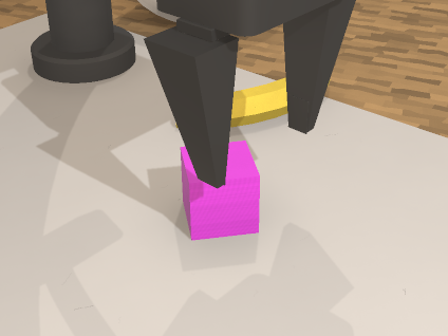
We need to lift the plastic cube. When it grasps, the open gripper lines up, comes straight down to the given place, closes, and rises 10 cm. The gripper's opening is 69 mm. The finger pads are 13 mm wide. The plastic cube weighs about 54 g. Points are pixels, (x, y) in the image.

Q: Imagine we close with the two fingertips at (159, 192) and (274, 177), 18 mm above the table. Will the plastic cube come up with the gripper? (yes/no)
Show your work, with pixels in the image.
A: Way in: clear.
The fingers overlap it by 21 mm from their tips.
Width at the pads: 39 mm
Once gripped, the pads press on it head-on.
Weight: about 54 g
Center of mass: (219, 189), 7 mm horizontally from the middle of where it's gripped
The pads can hold that.
Answer: yes
